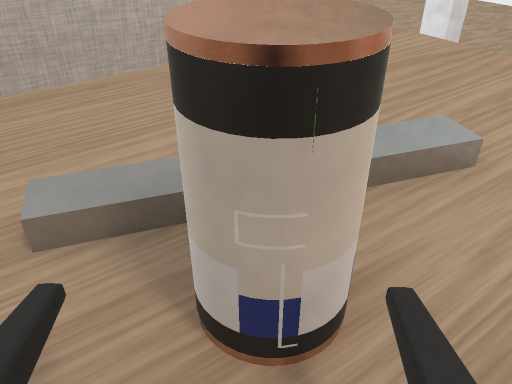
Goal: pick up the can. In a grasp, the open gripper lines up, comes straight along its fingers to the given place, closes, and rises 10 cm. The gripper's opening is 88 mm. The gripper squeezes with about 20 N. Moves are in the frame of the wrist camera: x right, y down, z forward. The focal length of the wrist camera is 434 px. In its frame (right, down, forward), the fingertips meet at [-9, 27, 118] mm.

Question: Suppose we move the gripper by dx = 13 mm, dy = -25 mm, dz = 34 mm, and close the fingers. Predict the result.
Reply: It's held firmly, and lifts cleanly.

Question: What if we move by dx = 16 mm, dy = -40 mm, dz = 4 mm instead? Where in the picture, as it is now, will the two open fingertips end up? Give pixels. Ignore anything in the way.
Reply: [127, 146] and [438, 148]

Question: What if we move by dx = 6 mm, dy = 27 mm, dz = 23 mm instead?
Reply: [112, 358] and [383, 361]

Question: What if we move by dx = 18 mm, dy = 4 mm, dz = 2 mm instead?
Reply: [132, 302] and [450, 305]

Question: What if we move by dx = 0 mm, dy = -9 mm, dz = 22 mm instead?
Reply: [94, 246] and [365, 249]

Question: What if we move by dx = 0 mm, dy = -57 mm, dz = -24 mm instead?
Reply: [15, 53] and [420, 54]

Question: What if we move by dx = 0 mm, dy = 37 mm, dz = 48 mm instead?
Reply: [119, 358] and [348, 361]
